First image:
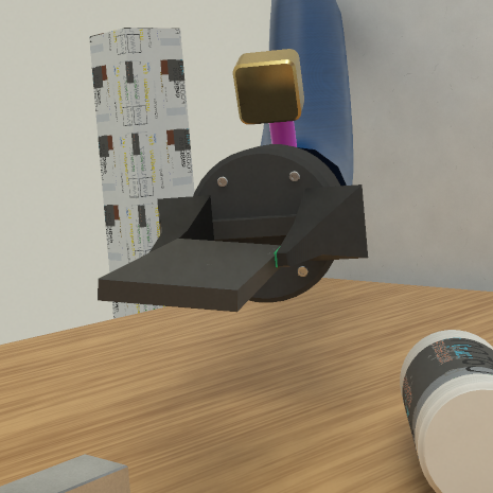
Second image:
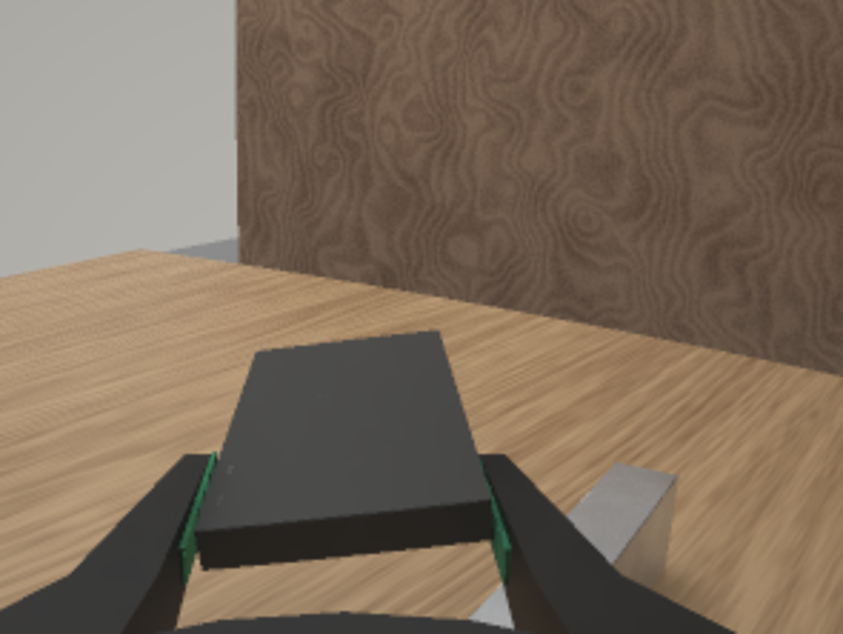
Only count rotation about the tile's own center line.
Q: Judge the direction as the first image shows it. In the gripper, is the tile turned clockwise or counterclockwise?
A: Clockwise
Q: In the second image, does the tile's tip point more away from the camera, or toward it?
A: Away
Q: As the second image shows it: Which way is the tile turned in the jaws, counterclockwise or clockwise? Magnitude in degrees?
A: 7 degrees counterclockwise
